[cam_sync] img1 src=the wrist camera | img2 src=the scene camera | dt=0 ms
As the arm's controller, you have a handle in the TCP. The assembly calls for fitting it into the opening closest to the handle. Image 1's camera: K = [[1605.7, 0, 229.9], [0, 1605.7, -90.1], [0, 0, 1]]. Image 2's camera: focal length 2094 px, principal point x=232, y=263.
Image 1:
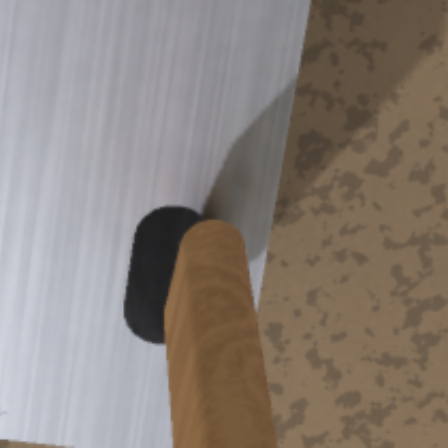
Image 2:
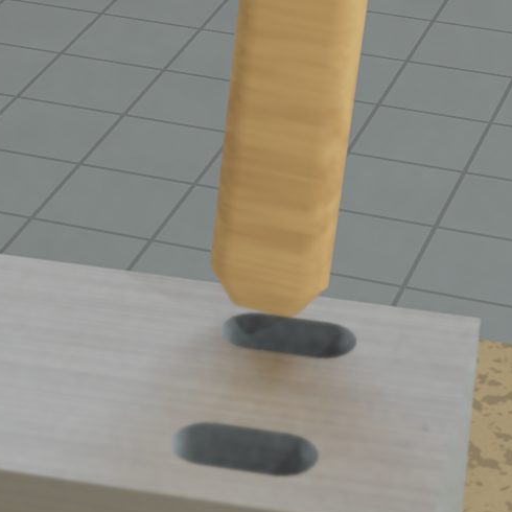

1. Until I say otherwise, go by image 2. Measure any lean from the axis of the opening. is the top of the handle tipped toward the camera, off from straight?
no

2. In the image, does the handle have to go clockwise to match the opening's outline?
No.

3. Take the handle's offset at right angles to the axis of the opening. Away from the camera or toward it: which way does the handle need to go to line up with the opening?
toward

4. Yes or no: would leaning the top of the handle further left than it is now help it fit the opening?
yes

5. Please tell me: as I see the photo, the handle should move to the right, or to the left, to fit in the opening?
To the right

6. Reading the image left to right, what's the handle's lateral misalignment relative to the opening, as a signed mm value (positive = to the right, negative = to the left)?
-2.7 mm

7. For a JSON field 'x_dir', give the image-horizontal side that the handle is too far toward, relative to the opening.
left
